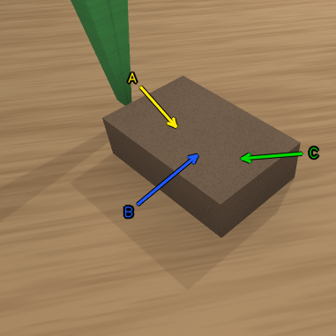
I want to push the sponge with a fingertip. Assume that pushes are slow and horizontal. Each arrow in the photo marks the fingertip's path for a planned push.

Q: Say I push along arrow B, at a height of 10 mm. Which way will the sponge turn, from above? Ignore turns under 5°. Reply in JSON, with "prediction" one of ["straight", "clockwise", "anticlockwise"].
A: {"prediction": "straight"}
